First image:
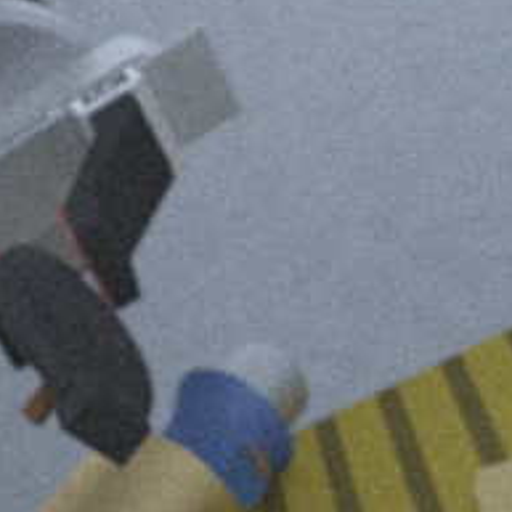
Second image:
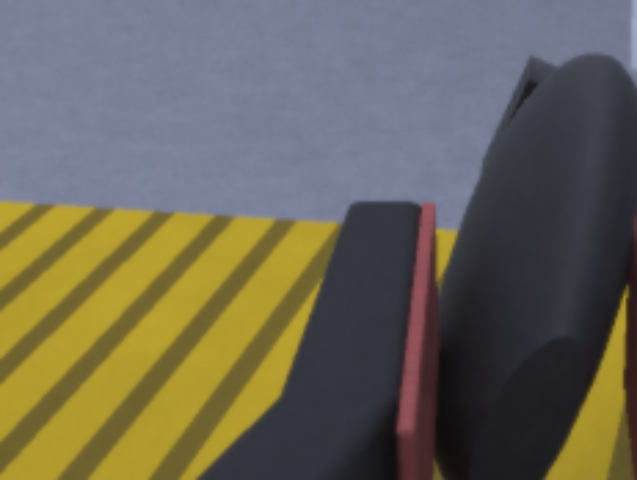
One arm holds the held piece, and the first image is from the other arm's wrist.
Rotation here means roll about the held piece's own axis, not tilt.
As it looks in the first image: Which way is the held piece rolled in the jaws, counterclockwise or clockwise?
Counterclockwise
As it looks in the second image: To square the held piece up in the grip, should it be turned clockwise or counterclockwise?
Counterclockwise
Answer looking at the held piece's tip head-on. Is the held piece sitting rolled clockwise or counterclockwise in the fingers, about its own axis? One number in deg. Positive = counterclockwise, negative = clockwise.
24
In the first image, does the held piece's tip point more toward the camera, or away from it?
Toward
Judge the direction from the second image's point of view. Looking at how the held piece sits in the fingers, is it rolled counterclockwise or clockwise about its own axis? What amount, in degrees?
24 deg clockwise
